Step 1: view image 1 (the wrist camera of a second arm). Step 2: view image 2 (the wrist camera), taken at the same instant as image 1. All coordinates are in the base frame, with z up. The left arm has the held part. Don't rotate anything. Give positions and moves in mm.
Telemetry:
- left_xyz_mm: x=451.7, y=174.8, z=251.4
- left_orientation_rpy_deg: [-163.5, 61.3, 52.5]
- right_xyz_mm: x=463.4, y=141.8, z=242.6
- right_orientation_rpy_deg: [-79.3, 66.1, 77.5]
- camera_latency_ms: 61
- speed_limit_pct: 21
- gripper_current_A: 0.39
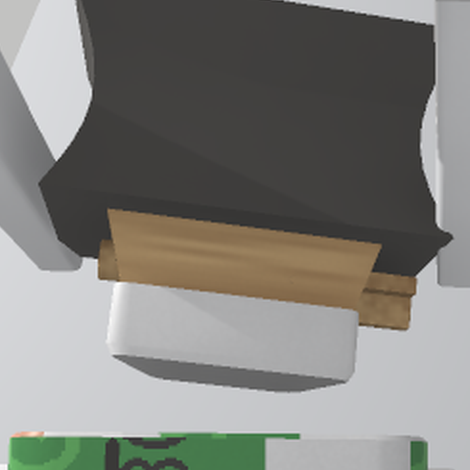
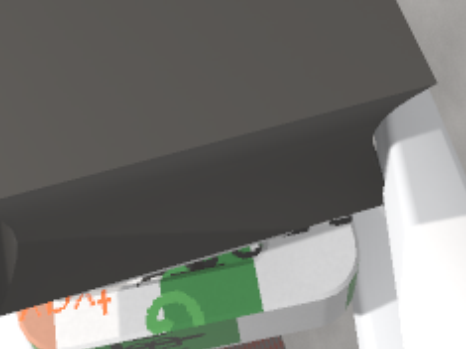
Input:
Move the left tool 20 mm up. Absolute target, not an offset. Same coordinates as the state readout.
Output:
x=451.7, y=174.8, z=271.4
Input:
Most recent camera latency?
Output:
61 ms
